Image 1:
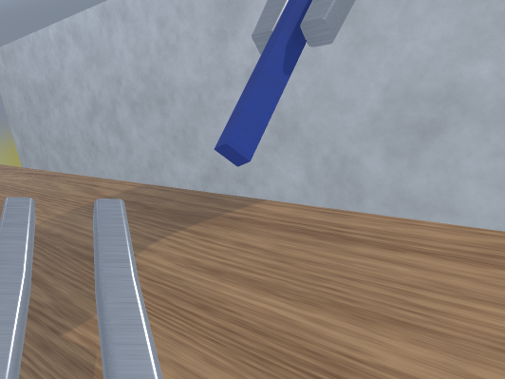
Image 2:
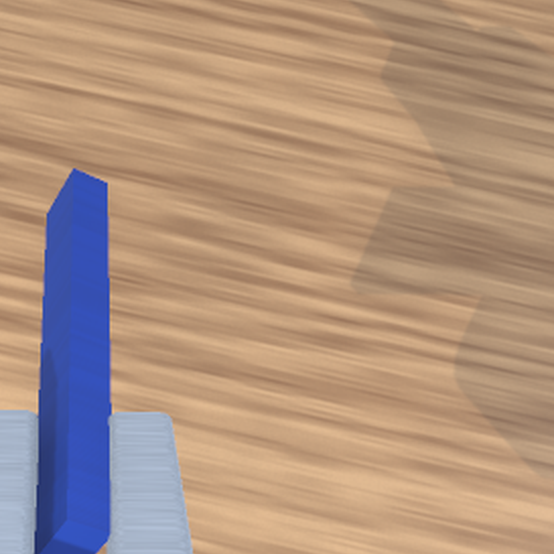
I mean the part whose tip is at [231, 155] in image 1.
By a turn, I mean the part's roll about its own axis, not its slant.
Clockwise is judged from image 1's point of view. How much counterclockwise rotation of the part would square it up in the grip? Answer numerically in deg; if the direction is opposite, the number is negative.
-26

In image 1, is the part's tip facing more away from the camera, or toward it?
Toward

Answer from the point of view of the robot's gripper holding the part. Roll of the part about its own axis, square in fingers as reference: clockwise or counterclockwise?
Clockwise

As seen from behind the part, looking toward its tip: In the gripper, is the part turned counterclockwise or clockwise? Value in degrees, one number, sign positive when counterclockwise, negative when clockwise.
-26

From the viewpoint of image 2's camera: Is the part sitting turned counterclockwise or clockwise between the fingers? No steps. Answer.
Clockwise
